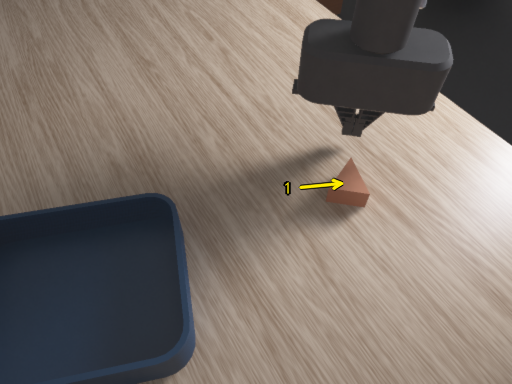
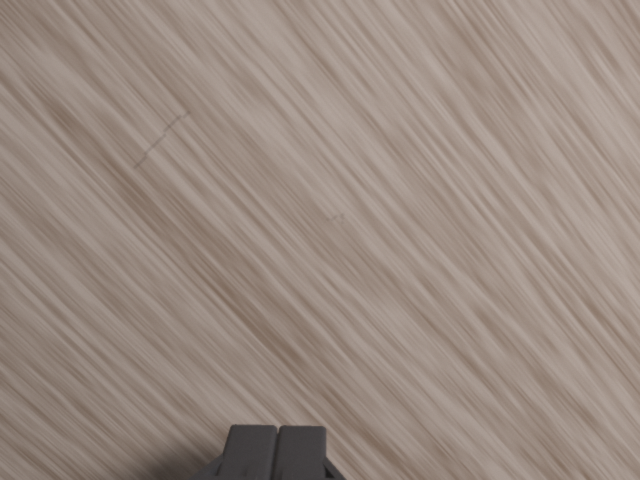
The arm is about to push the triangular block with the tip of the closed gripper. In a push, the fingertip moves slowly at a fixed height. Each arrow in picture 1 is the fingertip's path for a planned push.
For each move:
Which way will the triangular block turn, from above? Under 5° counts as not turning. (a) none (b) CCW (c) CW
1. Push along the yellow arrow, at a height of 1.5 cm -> b
